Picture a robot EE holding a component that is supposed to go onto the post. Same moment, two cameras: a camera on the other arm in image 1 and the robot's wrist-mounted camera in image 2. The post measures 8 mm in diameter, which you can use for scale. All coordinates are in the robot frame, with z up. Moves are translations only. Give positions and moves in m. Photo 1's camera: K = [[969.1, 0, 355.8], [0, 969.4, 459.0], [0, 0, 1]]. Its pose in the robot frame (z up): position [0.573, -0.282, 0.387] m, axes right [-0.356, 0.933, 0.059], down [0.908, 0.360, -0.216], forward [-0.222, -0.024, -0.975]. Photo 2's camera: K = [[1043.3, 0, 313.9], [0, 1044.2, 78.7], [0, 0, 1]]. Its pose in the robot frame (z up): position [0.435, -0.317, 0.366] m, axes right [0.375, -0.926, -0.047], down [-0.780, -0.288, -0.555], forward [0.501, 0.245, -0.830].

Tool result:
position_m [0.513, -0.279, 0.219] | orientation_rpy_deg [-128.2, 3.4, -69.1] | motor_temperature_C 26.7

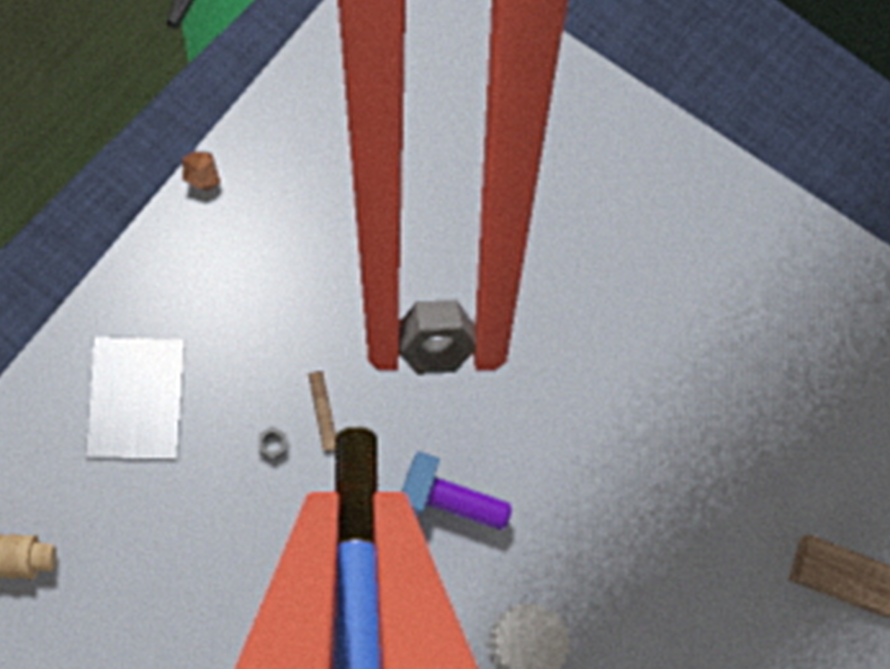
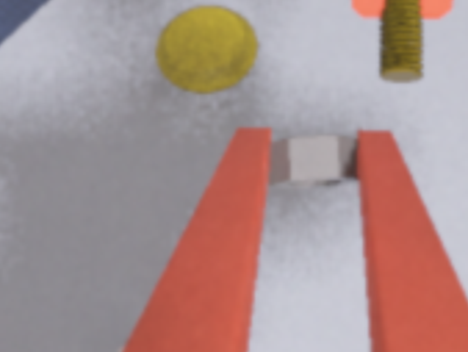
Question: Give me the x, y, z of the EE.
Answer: [0.513, -0.279, 0.219]
